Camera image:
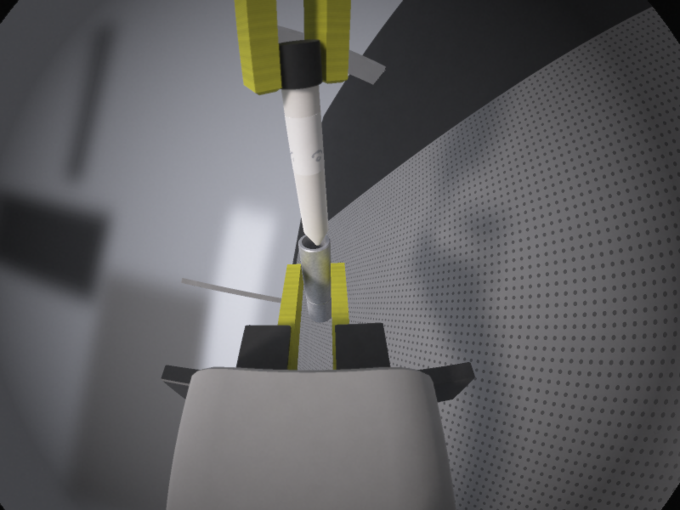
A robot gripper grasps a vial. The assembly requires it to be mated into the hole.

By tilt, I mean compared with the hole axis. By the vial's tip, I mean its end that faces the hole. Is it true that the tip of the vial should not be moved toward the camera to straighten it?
No
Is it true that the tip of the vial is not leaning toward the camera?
Yes
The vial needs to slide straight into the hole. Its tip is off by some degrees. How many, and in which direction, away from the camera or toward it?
12 degrees, away from the camera.
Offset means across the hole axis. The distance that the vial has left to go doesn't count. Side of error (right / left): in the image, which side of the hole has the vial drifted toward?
Right
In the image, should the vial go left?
Yes
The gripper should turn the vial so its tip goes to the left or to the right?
So the tip goes to the left.
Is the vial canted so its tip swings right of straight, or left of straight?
Right
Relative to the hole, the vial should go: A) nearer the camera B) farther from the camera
B
